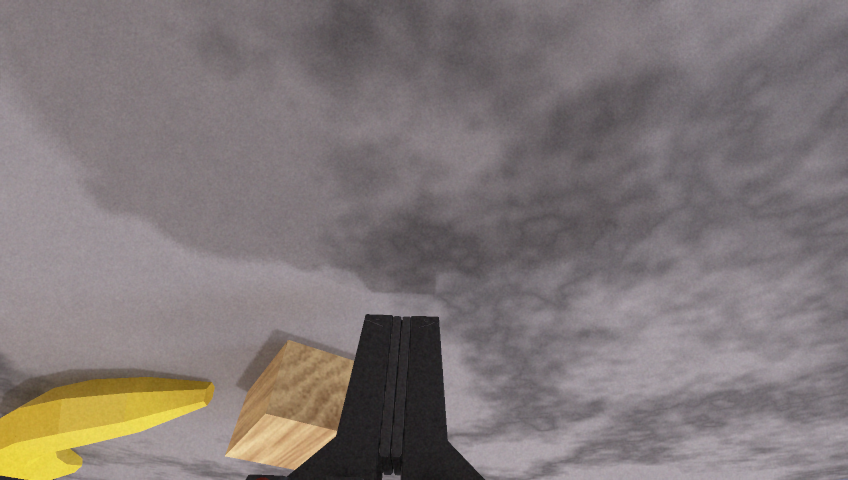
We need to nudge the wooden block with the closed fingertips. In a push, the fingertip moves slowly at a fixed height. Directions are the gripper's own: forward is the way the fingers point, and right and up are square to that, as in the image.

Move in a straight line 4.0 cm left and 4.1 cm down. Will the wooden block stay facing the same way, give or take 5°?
No

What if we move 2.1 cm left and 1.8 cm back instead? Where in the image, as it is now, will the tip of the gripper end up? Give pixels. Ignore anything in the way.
[306, 394]
